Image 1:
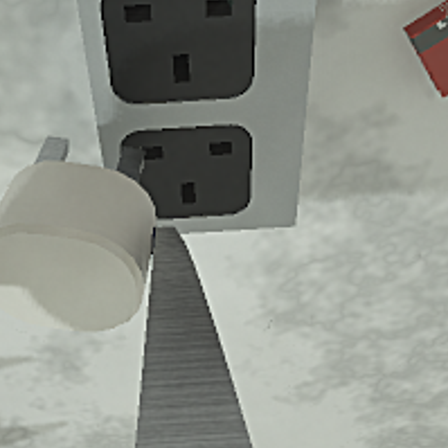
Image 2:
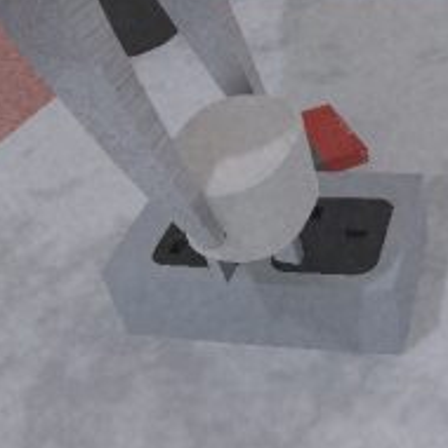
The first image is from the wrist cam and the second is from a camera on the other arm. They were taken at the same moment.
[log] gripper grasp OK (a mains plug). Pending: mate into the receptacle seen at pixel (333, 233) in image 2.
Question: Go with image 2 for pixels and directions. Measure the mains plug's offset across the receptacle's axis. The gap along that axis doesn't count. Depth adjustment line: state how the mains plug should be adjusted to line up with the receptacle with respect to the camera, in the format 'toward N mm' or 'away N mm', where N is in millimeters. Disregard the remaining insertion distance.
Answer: away 20.5 mm
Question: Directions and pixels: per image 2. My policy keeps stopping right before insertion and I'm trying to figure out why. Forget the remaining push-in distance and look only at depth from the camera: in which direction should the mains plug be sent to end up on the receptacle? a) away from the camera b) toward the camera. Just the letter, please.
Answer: a
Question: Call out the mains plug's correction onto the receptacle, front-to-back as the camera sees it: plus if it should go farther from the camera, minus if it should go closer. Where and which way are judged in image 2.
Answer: +20.5 mm
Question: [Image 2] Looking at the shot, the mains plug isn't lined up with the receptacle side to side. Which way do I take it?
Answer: Right
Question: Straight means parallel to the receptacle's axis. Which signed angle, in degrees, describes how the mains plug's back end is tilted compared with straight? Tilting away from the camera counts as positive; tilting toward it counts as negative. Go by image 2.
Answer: -7°
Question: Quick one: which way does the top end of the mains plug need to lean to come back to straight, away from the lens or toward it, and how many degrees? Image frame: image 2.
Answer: Away from the lens, 7°
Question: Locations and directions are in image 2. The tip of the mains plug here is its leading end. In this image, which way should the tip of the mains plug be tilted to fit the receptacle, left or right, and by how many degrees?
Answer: Left, 3 degrees
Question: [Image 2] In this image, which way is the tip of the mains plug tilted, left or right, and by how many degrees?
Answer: Right, 3 degrees
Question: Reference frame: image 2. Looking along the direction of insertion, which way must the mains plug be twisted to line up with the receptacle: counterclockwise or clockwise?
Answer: counterclockwise
